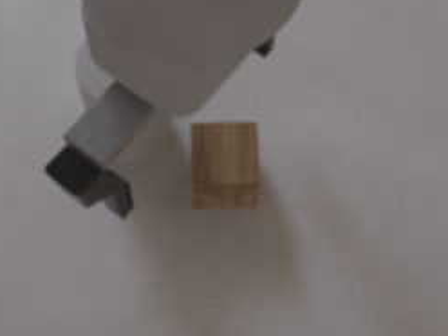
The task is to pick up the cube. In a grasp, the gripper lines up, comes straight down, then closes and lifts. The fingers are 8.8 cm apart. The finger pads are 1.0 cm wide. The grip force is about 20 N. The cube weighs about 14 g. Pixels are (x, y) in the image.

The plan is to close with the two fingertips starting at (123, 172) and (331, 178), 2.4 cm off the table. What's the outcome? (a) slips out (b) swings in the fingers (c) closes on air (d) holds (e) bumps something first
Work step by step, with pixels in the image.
Way in: clear.
The fingers overlap it by 0.5 cm from their tips.
Width at the pads: 2.8 cm
Once gripped, the pads press on it head-on.
Weight: about 14 g
Center of mass: (224, 166), 0.9 cm horizontally from the middle of where it's gripped
The pads can hold that.
Answer: d
